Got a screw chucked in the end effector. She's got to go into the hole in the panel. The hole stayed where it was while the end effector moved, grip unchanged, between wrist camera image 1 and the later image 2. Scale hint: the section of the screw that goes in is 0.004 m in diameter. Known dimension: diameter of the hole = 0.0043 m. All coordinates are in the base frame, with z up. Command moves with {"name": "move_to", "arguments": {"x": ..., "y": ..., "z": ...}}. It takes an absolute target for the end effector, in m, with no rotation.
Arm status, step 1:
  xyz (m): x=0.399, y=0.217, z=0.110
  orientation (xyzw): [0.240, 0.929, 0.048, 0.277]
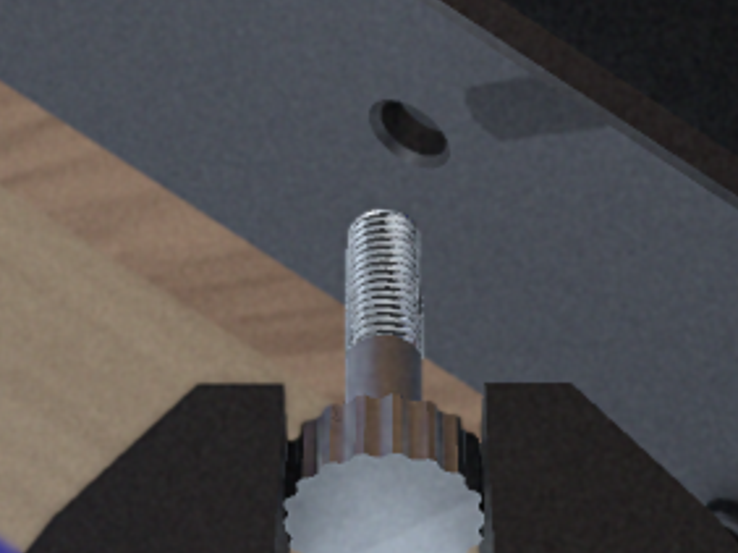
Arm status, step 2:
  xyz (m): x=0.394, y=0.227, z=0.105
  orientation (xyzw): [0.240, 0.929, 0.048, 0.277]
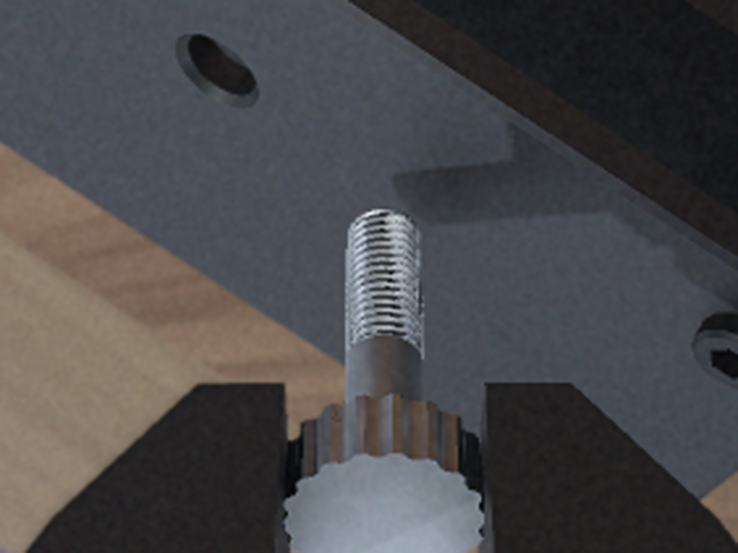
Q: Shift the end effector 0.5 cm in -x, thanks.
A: {"name": "move_to", "arguments": {"x": 0.389, "y": 0.227, "z": 0.105}}
